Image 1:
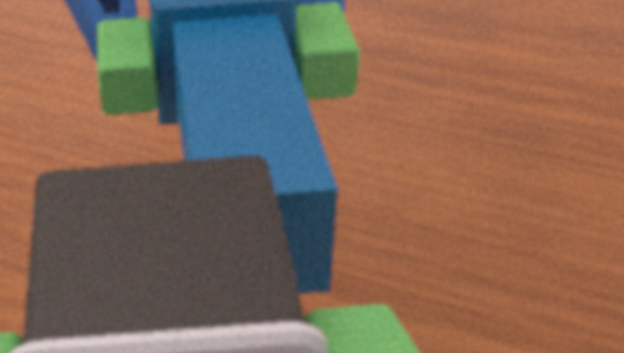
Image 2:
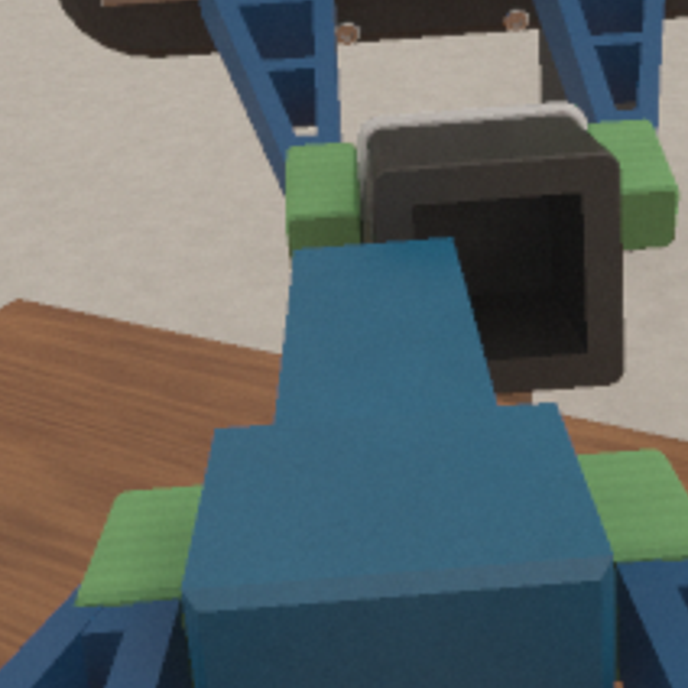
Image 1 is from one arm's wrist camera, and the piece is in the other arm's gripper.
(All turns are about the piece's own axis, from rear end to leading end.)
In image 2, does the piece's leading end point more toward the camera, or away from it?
away
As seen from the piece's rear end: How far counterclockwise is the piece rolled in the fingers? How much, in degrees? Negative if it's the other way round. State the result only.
0
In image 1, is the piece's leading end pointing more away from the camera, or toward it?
toward
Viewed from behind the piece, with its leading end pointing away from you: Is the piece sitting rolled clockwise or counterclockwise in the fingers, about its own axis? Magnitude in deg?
0°
